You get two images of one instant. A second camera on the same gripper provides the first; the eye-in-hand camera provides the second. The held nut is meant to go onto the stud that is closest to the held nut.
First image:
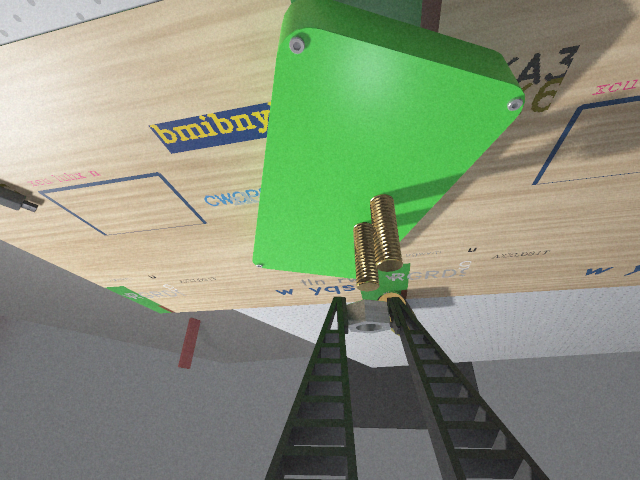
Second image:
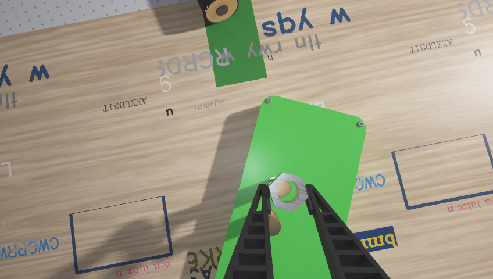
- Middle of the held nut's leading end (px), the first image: [367, 306]
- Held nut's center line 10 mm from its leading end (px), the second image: [288, 192]
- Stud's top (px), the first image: [368, 287]
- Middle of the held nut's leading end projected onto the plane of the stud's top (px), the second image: [283, 188]
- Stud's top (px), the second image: [281, 188]
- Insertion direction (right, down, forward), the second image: [0.02, 0.12, 0.99]
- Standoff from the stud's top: 10.3 mm
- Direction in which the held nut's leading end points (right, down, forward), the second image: [0.02, 0.12, 0.99]
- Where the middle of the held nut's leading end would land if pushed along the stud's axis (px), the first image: [366, 286]

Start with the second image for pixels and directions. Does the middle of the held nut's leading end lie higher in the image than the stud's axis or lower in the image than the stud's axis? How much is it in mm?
0.4 mm lower
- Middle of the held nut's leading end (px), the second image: [285, 190]

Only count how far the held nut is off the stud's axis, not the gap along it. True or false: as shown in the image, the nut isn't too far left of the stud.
True
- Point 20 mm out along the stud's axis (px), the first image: [371, 326]
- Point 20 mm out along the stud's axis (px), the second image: [286, 191]
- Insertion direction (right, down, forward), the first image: [0.01, -0.86, 0.51]
